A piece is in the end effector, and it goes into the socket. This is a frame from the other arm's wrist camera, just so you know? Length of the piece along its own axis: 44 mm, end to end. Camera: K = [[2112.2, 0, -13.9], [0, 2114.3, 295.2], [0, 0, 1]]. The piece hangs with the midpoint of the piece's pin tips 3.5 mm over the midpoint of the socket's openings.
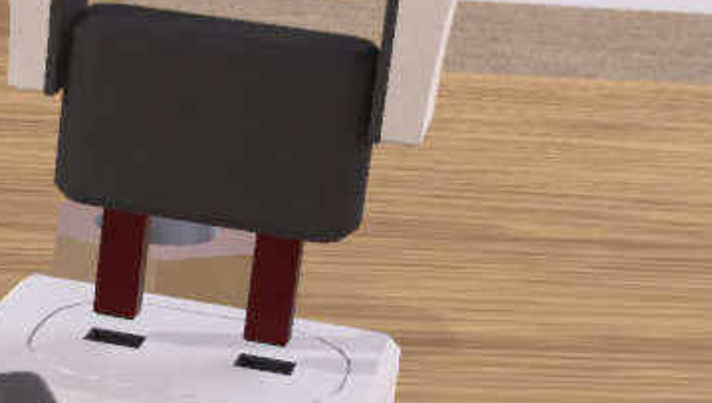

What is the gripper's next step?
It's lined up and straight, so slide it straight in.

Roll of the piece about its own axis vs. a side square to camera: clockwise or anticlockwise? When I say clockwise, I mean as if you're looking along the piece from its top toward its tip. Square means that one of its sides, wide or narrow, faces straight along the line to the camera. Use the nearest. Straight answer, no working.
clockwise

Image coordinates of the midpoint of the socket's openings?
(189, 351)

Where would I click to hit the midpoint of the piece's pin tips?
(191, 327)

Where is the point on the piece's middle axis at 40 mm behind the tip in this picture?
(224, 53)

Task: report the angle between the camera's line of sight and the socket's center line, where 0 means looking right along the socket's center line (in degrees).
71 deg

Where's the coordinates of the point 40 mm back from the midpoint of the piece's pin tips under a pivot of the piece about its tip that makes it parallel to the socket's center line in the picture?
(222, 52)

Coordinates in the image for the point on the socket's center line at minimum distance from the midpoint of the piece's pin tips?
(192, 328)

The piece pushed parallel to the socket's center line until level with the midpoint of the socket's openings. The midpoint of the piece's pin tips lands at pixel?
(188, 350)
